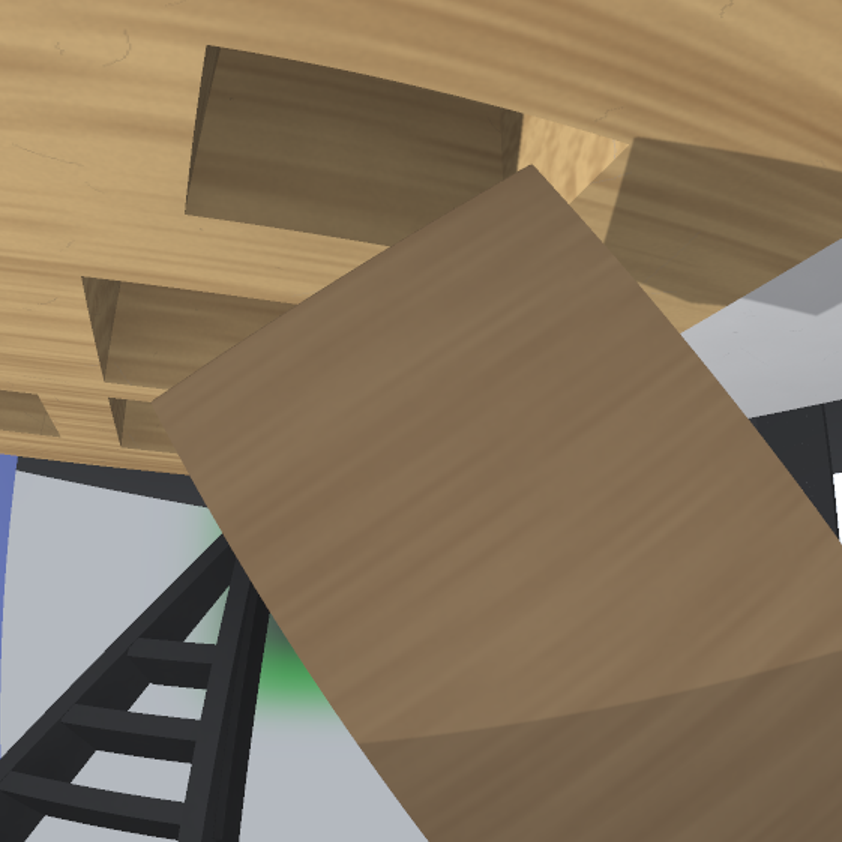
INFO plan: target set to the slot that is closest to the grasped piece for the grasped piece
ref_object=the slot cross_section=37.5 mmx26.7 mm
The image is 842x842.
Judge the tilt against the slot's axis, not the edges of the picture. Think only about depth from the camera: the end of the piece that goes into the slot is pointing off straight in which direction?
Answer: Away from the camera
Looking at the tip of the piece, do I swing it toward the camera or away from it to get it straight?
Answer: Toward
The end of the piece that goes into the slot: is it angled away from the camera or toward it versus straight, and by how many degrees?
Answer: Away from the camera, 6°
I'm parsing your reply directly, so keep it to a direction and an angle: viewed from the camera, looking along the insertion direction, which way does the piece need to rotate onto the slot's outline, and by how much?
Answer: clockwise 23°
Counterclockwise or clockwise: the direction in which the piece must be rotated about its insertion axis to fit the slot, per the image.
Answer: clockwise
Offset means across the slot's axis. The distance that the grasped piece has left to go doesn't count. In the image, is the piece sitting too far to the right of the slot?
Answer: No
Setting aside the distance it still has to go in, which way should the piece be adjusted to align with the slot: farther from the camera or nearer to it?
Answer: Nearer
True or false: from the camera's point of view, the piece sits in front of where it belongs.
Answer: False
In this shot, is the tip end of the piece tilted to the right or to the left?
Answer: It's tilted to the left.
